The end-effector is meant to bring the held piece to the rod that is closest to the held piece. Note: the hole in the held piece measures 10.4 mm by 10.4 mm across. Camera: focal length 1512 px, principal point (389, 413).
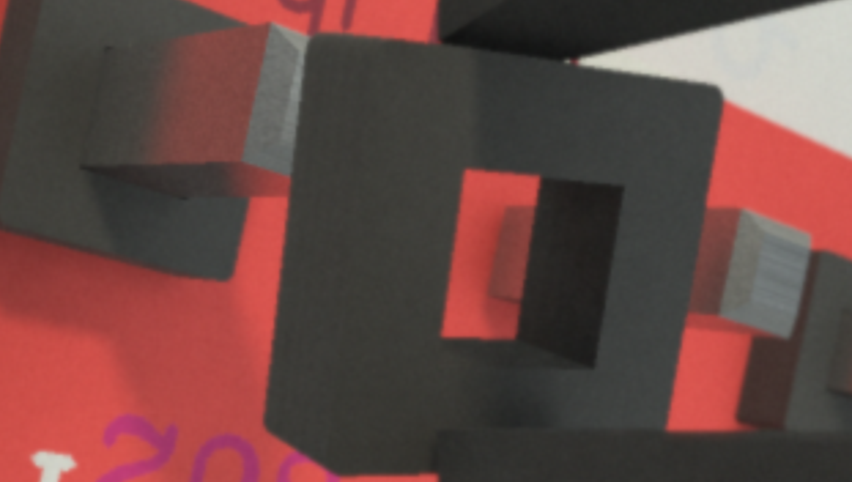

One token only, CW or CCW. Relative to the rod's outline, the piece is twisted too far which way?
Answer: CCW
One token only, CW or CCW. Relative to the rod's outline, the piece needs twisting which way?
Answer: CW
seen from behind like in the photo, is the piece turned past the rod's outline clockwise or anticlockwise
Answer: anticlockwise
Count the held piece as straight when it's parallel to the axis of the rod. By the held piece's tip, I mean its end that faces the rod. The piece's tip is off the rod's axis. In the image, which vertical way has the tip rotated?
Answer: Up
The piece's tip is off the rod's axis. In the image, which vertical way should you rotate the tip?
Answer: Down
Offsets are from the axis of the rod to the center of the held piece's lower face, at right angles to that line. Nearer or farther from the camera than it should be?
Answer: nearer
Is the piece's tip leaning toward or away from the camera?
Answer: It's leaning away from the camera.
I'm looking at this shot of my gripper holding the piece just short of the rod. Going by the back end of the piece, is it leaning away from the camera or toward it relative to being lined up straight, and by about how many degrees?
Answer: Toward the camera, 7°
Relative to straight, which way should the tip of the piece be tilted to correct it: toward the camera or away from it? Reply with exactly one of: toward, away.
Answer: toward
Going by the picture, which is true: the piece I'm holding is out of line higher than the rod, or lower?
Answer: lower
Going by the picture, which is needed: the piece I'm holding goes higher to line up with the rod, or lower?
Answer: higher
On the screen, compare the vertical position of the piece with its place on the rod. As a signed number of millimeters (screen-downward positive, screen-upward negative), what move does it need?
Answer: -8.8 mm
